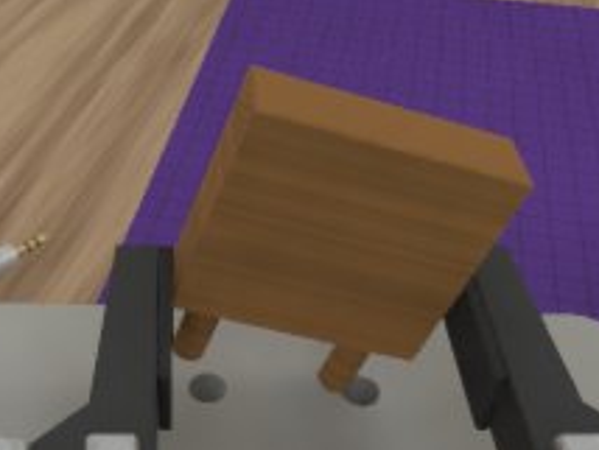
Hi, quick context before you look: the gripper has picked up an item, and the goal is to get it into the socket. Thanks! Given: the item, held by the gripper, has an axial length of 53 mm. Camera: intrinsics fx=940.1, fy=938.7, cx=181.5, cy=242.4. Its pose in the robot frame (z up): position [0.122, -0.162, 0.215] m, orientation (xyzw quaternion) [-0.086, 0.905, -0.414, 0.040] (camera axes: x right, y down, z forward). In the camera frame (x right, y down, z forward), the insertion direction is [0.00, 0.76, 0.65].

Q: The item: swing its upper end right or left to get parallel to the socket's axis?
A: left
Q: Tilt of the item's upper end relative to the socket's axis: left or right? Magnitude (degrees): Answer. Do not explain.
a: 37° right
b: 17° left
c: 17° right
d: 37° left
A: c
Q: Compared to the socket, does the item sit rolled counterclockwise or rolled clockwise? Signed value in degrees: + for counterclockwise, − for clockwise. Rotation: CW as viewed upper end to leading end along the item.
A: 2
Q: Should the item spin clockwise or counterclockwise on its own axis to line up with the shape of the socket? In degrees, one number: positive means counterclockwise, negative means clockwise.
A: -2
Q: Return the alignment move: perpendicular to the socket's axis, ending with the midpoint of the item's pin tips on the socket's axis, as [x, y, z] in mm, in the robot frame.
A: [-4.5, -0.1, 0.0]
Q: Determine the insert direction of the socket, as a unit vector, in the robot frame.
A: [0.00, 0.00, -1.00]
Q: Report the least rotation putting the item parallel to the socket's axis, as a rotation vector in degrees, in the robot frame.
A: [-4, 17, 0]
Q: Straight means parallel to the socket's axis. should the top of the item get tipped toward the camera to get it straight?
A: yes
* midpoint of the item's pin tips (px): x=260, y=366
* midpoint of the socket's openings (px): x=283, y=389
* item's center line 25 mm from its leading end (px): x=315, y=265
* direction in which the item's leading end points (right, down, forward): [-0.30, 0.73, 0.62]
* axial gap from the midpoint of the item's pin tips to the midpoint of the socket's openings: 0.53 cm
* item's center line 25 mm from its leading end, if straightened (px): x=268, y=261
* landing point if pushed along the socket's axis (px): x=258, y=386
